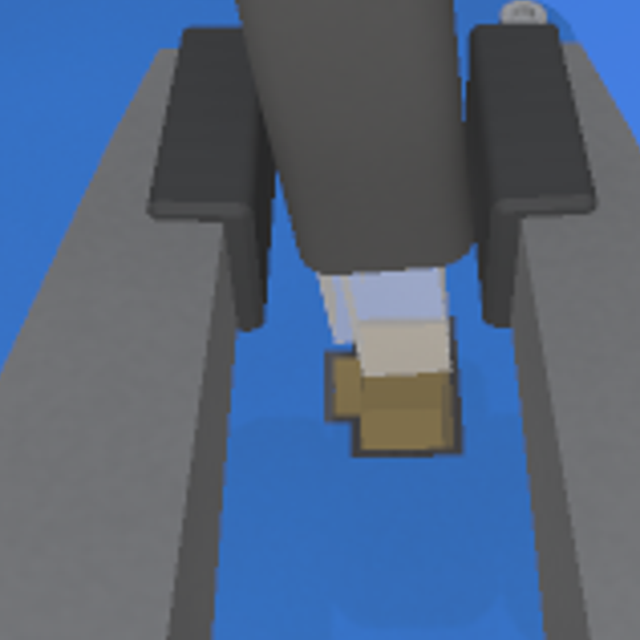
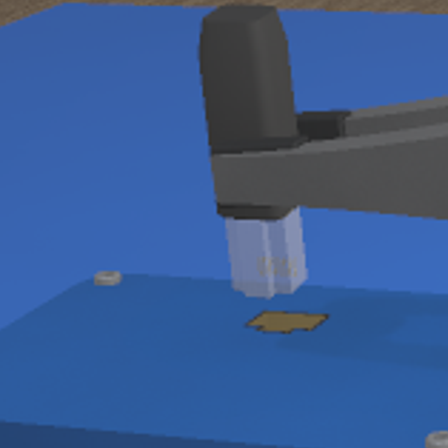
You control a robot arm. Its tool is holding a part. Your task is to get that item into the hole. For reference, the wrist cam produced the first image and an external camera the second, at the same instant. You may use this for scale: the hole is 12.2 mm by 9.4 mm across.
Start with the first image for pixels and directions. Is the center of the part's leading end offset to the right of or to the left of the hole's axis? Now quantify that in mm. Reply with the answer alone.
0.1 mm left
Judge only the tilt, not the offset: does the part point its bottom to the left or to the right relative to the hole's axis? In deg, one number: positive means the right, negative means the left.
5.8
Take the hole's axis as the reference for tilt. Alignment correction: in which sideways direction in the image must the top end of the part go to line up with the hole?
Right
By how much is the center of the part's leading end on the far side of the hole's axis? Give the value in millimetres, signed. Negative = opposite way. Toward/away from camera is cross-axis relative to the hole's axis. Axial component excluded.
3.0
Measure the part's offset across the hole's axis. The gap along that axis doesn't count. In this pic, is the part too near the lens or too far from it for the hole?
Too far
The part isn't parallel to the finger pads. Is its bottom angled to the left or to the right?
right
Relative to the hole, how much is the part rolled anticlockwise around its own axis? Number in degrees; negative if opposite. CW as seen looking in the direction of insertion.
0.0
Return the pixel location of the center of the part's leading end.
[405, 315]
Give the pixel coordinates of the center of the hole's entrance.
[405, 385]
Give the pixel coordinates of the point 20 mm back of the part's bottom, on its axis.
[378, 153]
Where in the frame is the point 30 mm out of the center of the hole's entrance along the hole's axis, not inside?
[410, 148]
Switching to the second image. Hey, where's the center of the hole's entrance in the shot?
[287, 320]
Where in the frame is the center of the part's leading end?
[270, 285]
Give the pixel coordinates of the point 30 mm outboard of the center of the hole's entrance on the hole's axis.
[277, 159]
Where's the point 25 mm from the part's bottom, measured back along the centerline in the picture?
[255, 155]
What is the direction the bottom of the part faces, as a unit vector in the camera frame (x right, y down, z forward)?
[0.08, 0.97, 0.24]
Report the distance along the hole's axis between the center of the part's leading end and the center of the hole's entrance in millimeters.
6.3 mm
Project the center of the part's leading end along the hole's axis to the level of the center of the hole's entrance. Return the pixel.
[272, 319]
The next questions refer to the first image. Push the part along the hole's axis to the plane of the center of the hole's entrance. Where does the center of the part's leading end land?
[404, 356]
